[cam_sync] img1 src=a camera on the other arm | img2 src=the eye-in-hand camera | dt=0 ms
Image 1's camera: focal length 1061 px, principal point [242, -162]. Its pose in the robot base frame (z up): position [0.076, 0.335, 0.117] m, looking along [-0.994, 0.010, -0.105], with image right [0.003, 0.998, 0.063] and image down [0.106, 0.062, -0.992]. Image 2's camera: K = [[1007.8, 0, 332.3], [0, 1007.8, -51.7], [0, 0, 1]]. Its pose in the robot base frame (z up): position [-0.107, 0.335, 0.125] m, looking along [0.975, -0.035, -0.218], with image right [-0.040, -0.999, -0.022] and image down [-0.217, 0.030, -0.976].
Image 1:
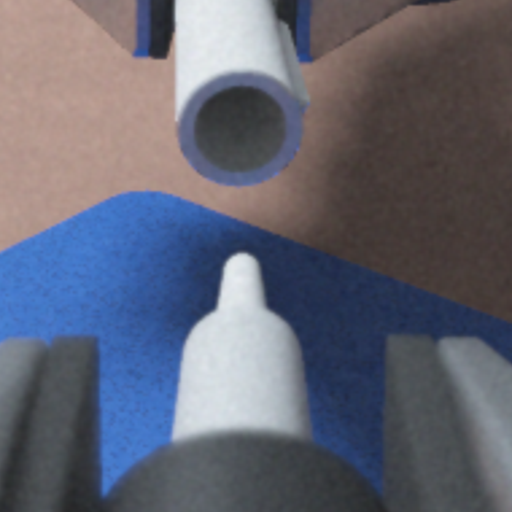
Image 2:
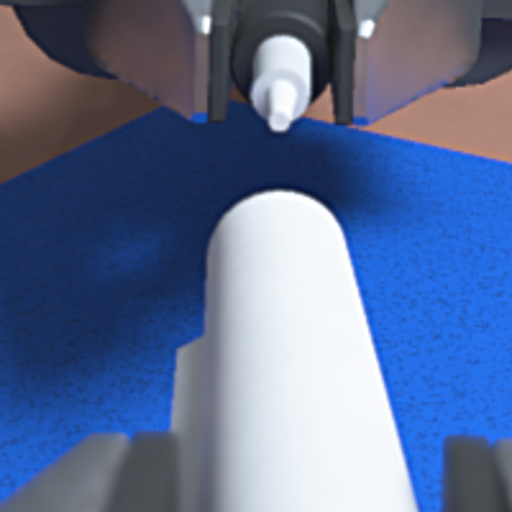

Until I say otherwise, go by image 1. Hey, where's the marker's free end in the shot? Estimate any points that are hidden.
[242, 270]

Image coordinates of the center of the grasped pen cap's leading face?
[240, 129]

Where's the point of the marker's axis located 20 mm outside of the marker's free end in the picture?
[242, 143]

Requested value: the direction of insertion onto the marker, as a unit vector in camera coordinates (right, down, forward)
[0.00, 0.16, -0.99]

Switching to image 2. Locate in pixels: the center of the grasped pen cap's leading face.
[277, 256]

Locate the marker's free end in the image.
[279, 121]

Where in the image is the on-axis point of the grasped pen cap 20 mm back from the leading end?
[290, 381]

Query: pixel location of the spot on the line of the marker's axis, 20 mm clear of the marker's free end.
[277, 188]

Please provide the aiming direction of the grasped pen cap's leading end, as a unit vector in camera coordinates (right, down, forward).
[-0.10, -0.14, 0.99]

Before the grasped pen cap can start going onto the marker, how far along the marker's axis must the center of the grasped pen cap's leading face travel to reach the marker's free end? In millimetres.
29 mm

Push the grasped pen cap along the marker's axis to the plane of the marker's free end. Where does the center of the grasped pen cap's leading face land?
[280, 143]

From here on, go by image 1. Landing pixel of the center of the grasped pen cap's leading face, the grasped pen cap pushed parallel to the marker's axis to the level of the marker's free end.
[239, 306]

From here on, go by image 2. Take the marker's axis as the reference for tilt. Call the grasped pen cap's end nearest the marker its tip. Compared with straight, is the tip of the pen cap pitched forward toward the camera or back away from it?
The tip is pitched back away from the camera.

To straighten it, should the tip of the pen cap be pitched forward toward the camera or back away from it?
The tip should be pitched forward toward the camera.

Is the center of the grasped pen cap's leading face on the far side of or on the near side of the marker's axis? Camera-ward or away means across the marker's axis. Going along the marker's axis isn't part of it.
Far side

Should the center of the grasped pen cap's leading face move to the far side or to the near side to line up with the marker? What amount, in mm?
3 mm to the near side
